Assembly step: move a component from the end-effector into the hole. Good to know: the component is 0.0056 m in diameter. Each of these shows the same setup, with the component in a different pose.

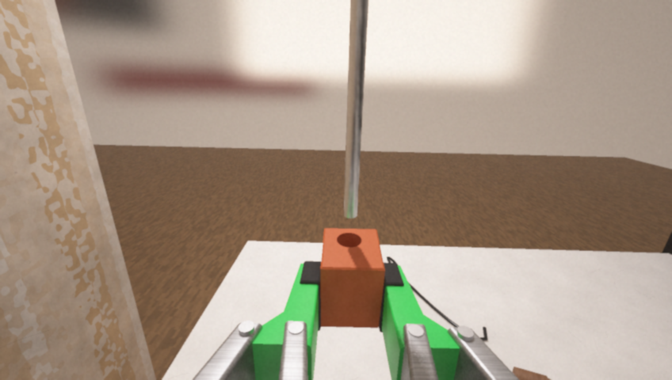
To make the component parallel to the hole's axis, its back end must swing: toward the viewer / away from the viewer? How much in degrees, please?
0°
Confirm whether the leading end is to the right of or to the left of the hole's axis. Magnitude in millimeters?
0 mm
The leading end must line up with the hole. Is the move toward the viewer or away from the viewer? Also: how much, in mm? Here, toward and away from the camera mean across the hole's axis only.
0 mm
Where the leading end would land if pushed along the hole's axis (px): (349, 239)

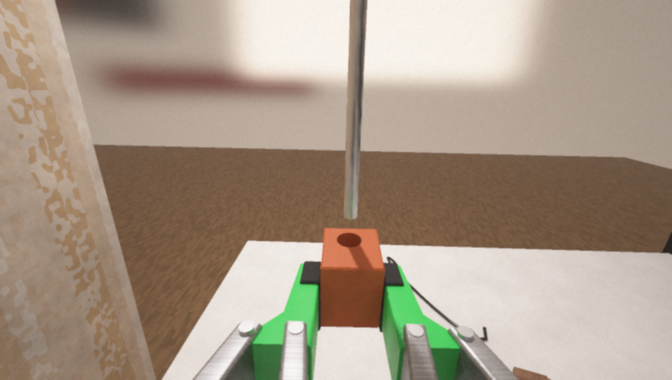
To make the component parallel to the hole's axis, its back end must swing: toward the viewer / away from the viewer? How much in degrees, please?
1° toward
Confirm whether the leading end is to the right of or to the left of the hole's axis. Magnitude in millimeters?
0 mm
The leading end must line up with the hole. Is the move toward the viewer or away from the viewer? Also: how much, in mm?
2 mm toward
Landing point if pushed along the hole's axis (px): (349, 237)

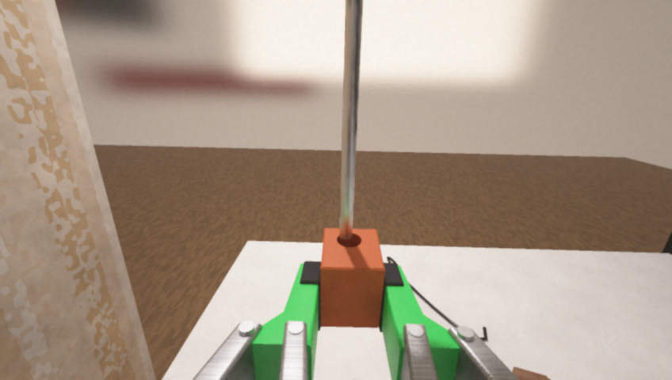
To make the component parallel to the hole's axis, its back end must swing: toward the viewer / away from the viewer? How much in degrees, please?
0°
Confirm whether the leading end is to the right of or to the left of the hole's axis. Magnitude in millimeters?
2 mm left
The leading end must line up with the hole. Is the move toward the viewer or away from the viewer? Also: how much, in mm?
3 mm toward
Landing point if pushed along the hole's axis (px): (345, 236)

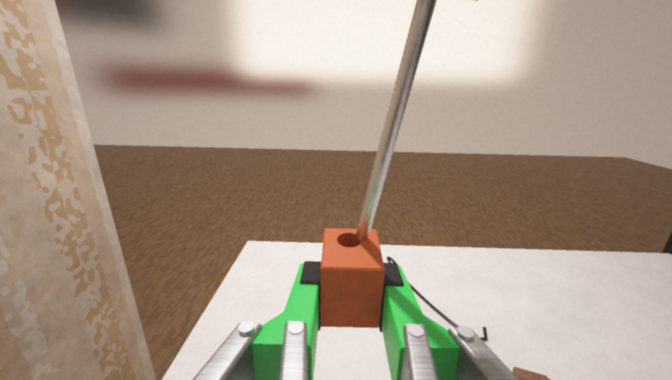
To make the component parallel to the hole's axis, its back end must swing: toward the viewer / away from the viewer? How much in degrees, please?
4° away
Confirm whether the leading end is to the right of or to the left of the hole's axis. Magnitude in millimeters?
5 mm right
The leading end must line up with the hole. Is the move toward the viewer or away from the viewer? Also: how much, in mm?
2 mm toward
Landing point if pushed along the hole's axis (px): (361, 237)

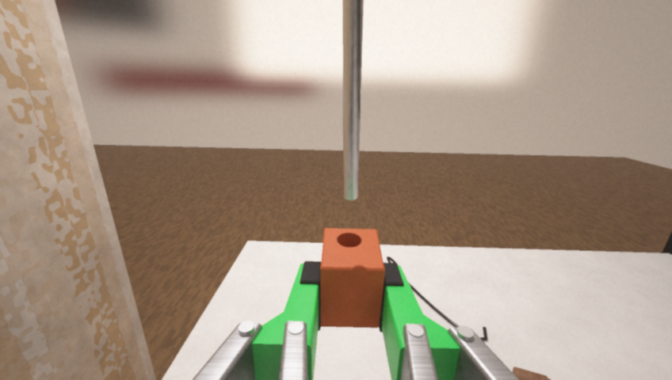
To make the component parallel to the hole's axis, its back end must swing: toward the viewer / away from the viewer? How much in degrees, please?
8° away
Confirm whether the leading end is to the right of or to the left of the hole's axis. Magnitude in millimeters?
0 mm
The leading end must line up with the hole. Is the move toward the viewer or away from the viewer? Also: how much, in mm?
5 mm away
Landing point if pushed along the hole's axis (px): (348, 247)

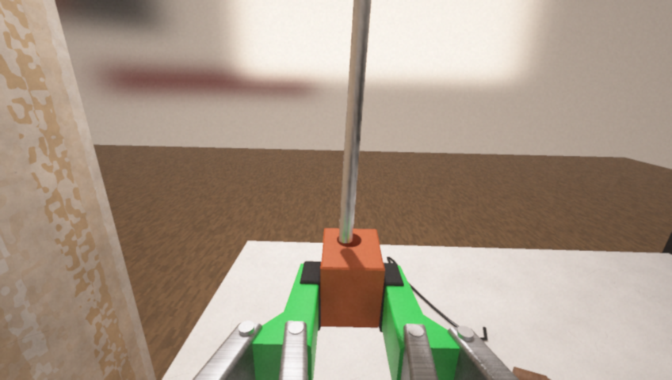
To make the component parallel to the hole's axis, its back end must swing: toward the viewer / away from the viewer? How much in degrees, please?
5° toward
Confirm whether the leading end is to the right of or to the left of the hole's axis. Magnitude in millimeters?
2 mm left
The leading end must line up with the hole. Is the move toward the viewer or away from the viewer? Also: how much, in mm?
6 mm away
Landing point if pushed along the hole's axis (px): (345, 248)

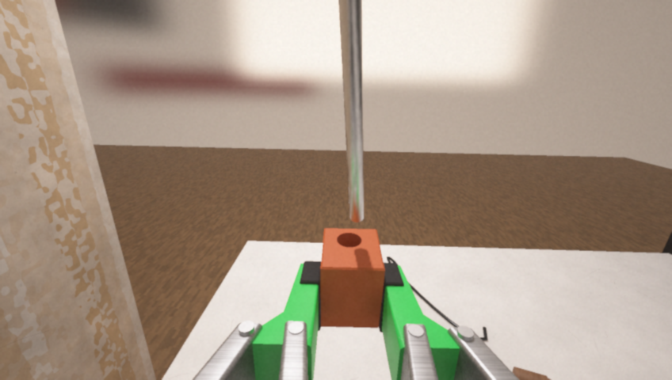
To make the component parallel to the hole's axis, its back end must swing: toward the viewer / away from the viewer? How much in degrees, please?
17° away
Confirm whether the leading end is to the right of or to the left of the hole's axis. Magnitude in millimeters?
3 mm right
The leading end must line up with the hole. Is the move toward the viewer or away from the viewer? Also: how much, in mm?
1 mm away
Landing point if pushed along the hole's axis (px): (355, 241)

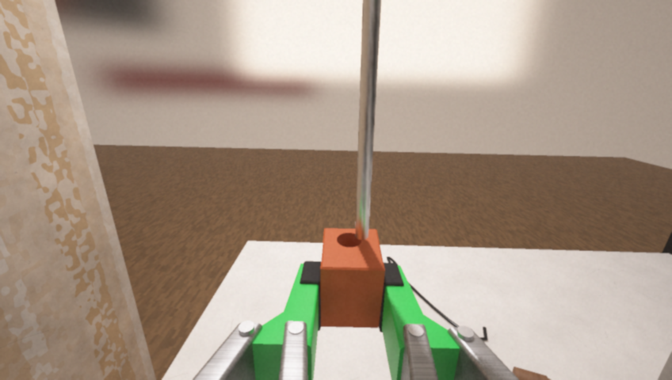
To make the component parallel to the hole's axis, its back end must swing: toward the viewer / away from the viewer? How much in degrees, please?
1° away
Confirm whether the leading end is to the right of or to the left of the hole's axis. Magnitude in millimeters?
5 mm right
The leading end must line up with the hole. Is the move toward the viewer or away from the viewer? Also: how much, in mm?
0 mm
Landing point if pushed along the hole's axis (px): (361, 240)
